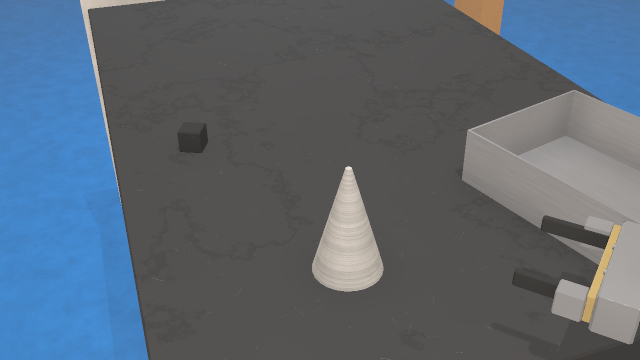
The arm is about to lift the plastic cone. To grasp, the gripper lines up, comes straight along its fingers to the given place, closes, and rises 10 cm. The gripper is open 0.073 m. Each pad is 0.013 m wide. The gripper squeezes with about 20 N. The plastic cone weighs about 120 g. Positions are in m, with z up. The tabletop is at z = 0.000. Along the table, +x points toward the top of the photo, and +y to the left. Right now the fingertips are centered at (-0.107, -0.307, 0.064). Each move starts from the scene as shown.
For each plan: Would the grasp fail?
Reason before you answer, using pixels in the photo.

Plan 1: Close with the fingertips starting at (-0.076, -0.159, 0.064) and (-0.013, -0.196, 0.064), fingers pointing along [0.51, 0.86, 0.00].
Open fingertips: (341, 226) and (380, 185)
Their height above the table: 0.064 m
Way in: clear.
The fingers overlap it by 0.010 m from their tips.
They meet a corner or a slope.
That's too steep for friction to hold.
Answer: Yes.

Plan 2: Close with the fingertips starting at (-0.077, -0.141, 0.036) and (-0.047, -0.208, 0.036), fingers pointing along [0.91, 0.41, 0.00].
Open fingertips: (319, 254) and (394, 232)
Their height above the table: 0.036 m
Way in: clear.
The fingers overlap it by 0.011 m from their tips.
They meet a corner or a slope.
That's too steep for friction to hold.
Answer: Yes.
